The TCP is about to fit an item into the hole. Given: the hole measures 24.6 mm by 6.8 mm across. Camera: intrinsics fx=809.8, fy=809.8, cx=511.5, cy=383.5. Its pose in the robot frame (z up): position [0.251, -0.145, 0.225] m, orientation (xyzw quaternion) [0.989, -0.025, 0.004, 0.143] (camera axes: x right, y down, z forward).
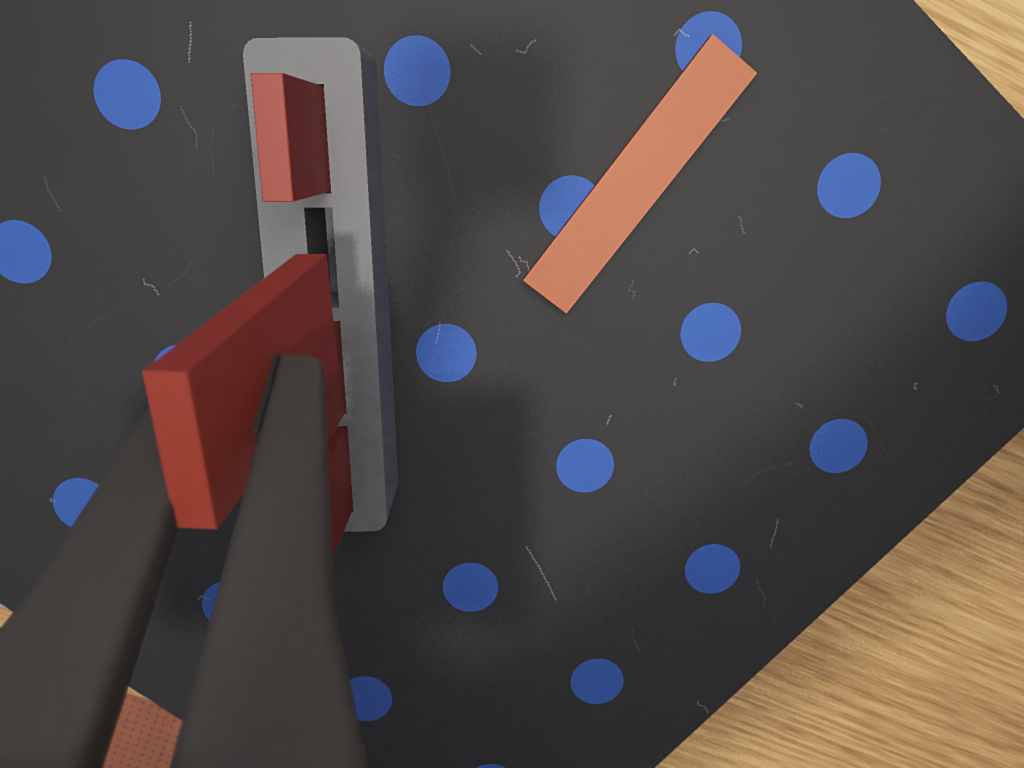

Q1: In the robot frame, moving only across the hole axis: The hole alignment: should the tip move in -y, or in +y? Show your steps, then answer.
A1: Move right ≈ -7.1 mm, along [1.00, -0.05, 0.00]
Move down in the image ≈ -5.4 mm, along [-0.05, -1.00, 0.00]
y: -7.1 × -0.05 + -5.4 × -1.0 = 5.8 mm
Answer: +y

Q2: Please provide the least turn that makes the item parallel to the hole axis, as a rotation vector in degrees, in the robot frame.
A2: [-7, 6, 0]

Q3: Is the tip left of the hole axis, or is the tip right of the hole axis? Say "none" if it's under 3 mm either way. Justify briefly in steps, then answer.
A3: Tip at (318, 311), hole at (321, 258)
Gap along the axis ≈ 39.0 mm
Pushed straight in, it lands at (352, 280)
Its miss has a component of 28.9 px right
Scale that way ≈ 4.08 px/mm
Offset = 28.9 / 4.08 = 7.1 mm
Answer: Right

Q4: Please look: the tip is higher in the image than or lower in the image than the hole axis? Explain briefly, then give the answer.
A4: Tip at (318, 311), hole at (321, 258)
Gap along the axis ≈ 39.0 mm
Pushed straight in, it lands at (352, 280)
Its miss has a component of 21.9 px down in the image
Scale that way ≈ 4.07 px/mm
Offset = 21.9 / 4.07 = 5.4 mm
Answer: Lower

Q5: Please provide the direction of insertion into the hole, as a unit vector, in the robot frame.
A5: [0.00, 0.00, -1.00]

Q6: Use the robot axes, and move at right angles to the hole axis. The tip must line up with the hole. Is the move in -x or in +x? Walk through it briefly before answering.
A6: Move right ≈ -7.1 mm, along [1.00, -0.05, 0.00]
Move down in the image ≈ -5.4 mm, along [-0.05, -1.00, 0.00]
x: -7.1 × 1.0 + -5.4 × -0.05 = -6.8 mm
Answer: -x

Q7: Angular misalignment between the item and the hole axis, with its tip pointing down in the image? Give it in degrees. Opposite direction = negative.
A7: -7

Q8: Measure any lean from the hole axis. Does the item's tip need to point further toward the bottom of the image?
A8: Yes

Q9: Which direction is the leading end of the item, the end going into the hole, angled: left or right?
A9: right

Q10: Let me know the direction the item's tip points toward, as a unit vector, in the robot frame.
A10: [0.11, 0.12, -0.99]

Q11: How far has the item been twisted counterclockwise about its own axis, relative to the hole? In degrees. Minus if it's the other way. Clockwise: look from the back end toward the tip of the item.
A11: 0

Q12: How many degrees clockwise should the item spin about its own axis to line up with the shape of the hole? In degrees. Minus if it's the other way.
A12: 0
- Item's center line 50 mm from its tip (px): (210, 422)
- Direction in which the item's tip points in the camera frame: [0.09, -0.40, 0.91]
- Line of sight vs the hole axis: 14°
